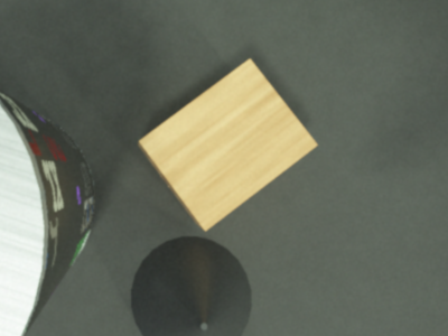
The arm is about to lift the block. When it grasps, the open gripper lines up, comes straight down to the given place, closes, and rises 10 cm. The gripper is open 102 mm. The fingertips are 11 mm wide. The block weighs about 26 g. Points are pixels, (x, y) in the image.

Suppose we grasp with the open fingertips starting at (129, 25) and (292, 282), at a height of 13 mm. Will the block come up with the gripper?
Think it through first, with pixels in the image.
Way in: clear.
The fingers overlap it by 15 mm from their tips.
Width at the pads: 34 mm
Once gripped, the pads press on it head-on.
Weight: about 26 g
Center of mass: (221, 145), 5 mm horizontally from the middle of where it's gripped
The pads can hold that.
Answer: Yes
